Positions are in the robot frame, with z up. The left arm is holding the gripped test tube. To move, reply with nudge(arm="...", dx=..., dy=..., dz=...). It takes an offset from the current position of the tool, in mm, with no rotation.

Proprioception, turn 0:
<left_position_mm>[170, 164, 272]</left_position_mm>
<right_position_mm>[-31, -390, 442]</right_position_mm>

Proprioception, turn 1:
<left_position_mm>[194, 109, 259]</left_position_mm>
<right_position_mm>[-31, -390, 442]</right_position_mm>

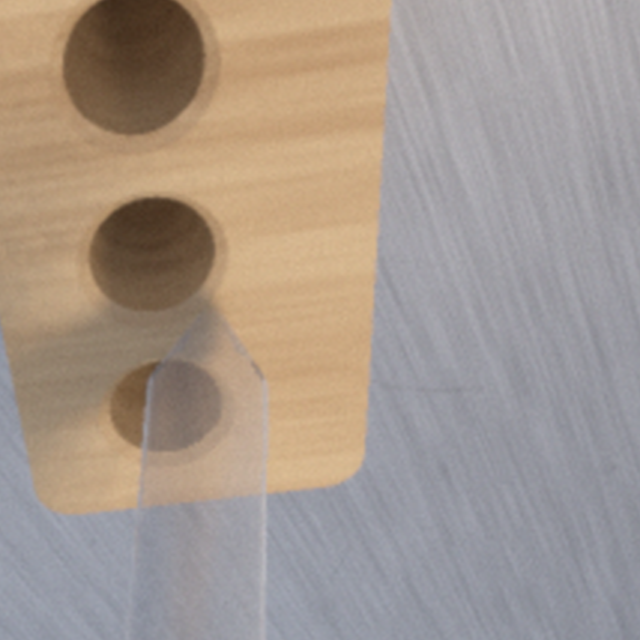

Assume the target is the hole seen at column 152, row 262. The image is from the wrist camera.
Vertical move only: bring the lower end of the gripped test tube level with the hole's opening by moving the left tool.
nudge(arm="left", dx=0, dy=0, dz=-2)
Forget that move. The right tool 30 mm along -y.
nudge(arm="right", dx=0, dy=-30, dz=0)
